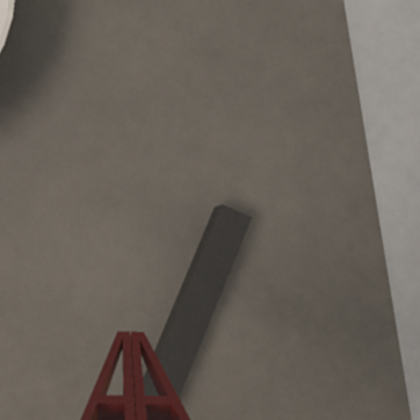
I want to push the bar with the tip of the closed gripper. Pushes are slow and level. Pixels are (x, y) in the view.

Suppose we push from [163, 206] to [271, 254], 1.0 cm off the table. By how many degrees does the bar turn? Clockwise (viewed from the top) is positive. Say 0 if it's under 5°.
34
